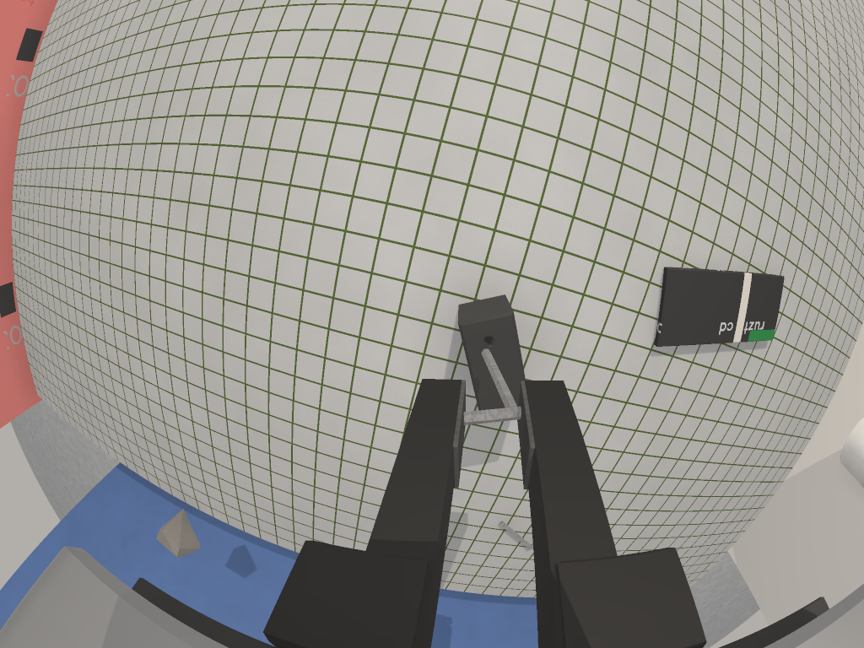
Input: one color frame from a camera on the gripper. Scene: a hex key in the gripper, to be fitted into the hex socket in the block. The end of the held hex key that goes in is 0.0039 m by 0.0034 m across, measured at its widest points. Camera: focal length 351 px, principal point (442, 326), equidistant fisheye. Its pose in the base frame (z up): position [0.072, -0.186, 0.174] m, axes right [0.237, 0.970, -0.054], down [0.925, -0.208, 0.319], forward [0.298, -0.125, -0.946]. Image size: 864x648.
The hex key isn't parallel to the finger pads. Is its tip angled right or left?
left
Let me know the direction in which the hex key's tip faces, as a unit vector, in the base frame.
[-0.06, -0.13, -0.99]
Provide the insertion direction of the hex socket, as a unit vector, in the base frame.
[0.00, 0.00, -1.00]
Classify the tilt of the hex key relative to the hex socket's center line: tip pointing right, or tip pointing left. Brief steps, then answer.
Tip at (485, 352)
30 mm back along its center line: (503, 389)
If it were straight, that would be at (491, 387)
The difference has a component of 11.8 px right
At about 3.01 px/mm, that's 11.8 / 3.01 = 3.9 mm
Its back end leans asin(3.9 / 30) = 7° that way, so its tip points left
Answer: left
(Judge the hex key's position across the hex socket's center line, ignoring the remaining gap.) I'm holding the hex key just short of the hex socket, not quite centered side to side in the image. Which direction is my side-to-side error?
Leftward.
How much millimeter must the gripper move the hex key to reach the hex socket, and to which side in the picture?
2.1 mm to the right
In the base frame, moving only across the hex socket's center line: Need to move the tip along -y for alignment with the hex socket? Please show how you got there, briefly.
Move right ≈ 2.1 mm, along [0.03, 1.00, 0.00]
Move to the far side ≈ -0.8 mm, along [1.00, -0.03, 0.00]
y: 2.1 × 1.0 + -0.8 × -0.03 = 2.1 mm
Answer: no
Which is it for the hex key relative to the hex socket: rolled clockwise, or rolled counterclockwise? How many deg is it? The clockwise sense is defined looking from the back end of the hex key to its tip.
Hard to tell from this view: probably between 31° clockwise and 3° clockwise. A closer look or another angle would help.
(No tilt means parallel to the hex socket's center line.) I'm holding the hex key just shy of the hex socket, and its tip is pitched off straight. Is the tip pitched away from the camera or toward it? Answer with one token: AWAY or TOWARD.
TOWARD
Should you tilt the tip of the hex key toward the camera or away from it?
away
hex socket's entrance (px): (489, 341)
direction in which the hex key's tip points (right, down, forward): [-0.09, -0.35, 0.93]
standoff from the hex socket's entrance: 9.7 mm
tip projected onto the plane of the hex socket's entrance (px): (484, 343)
